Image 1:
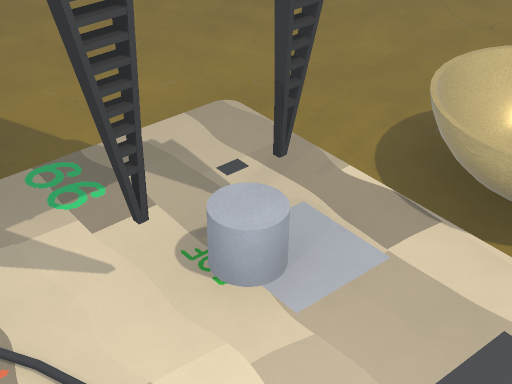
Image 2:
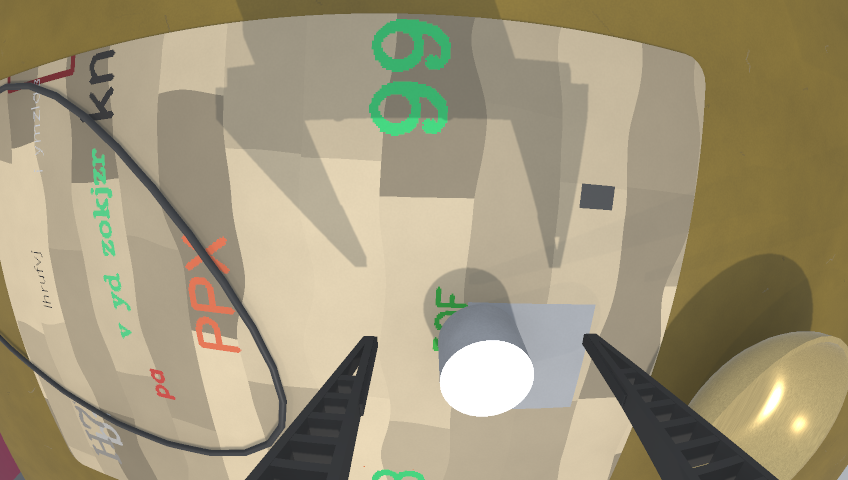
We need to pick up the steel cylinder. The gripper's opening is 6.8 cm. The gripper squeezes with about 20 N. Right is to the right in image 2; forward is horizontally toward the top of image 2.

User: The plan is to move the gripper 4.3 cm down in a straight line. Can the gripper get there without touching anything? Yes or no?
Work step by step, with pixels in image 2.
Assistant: Path of the gripper's tip: (483, 342) to (470, 289)
Height above the table: 3.0 cm to -1.3 cm
After 3.1 cm, a finger hits the table at (558, 297).
Answer: No
